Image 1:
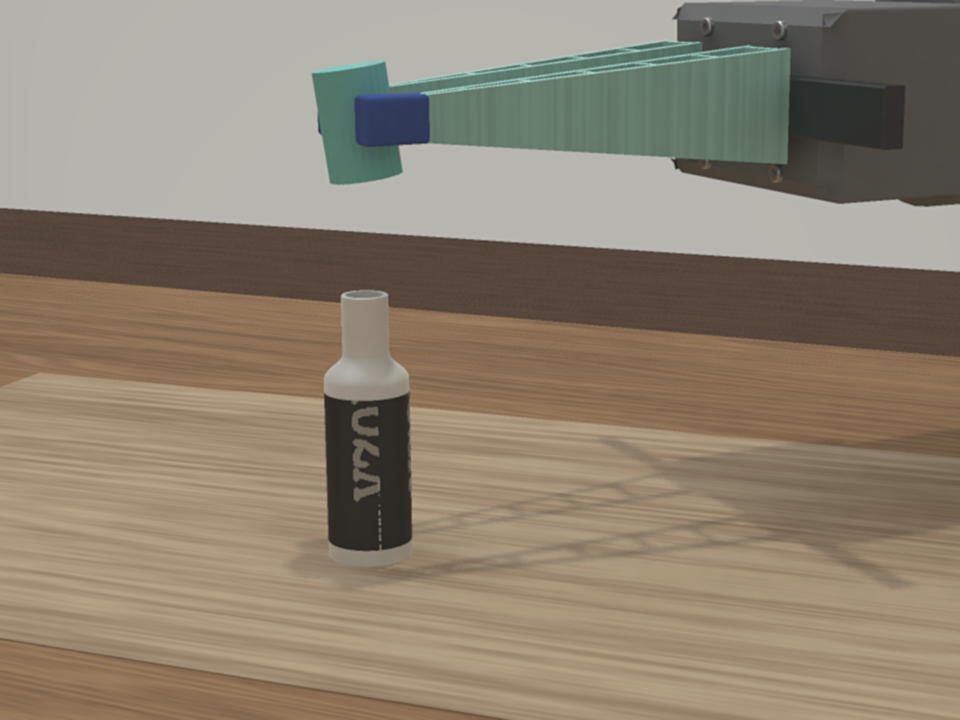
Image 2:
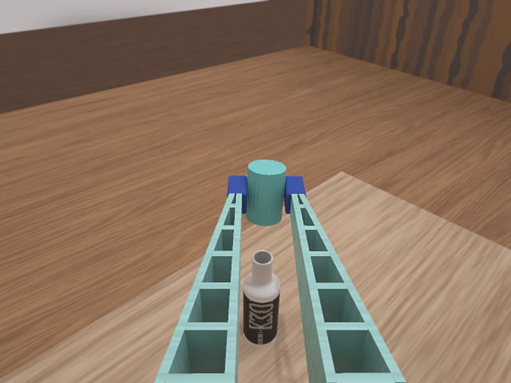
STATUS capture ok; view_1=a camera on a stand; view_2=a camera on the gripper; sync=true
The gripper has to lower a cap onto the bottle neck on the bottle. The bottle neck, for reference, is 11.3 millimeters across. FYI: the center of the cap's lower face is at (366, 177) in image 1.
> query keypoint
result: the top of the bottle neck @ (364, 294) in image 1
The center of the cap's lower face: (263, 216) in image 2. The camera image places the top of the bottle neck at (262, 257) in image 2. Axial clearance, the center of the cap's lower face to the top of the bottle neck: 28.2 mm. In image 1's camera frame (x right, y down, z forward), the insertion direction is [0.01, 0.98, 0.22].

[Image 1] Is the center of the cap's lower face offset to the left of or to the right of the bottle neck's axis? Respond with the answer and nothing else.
Right

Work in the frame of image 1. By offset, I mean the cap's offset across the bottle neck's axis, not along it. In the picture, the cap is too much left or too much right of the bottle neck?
Too much right

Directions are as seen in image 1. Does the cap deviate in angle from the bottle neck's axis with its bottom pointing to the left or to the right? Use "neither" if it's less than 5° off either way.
Right

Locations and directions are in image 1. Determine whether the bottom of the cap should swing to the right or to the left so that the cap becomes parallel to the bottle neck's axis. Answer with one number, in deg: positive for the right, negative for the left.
-8
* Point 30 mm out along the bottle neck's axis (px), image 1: (361, 169)
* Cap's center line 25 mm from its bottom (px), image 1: (349, 72)
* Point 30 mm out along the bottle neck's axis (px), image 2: (264, 212)
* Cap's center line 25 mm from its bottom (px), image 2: (266, 169)
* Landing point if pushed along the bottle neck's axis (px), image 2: (262, 258)
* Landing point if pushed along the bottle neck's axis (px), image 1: (369, 294)

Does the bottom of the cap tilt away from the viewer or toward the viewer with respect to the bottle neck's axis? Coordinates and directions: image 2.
Toward

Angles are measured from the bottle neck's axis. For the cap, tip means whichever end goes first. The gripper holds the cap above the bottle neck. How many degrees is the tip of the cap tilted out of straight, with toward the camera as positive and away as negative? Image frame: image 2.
+8°
